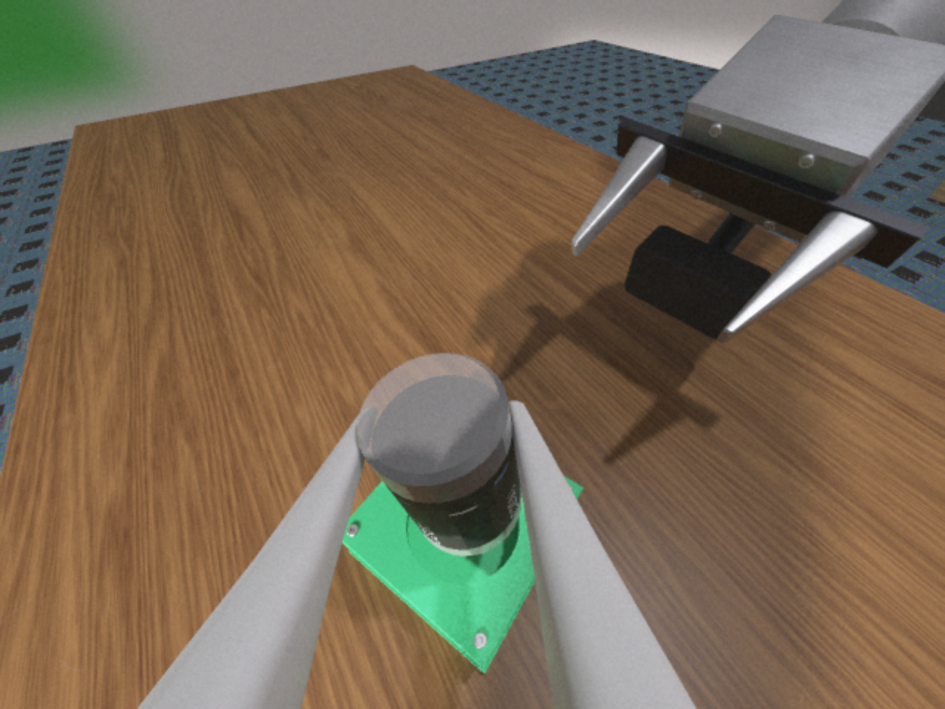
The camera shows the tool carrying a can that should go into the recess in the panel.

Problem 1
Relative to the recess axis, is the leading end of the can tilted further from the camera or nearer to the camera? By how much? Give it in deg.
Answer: 0 deg
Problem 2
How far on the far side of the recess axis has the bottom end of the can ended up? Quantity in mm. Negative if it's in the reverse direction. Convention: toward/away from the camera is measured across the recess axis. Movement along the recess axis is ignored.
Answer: -0.5
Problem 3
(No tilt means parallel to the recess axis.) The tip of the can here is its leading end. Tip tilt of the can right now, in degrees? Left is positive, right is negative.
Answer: -7°
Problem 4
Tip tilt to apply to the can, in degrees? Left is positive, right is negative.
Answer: +7°
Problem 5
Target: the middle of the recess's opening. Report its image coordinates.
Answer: (462, 520)
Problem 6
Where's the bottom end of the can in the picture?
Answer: (468, 499)
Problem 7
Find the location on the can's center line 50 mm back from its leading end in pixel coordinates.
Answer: (440, 432)
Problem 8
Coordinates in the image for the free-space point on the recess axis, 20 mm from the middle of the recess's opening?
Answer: (460, 501)
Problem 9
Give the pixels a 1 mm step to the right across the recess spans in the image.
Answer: 2.4
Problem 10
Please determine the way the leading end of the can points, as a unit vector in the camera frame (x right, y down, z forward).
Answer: [0.15, 0.65, 0.75]
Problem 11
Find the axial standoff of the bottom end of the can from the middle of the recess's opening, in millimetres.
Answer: 22.0 mm
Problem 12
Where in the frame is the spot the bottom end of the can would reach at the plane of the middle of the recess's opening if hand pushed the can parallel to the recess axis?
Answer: (470, 520)
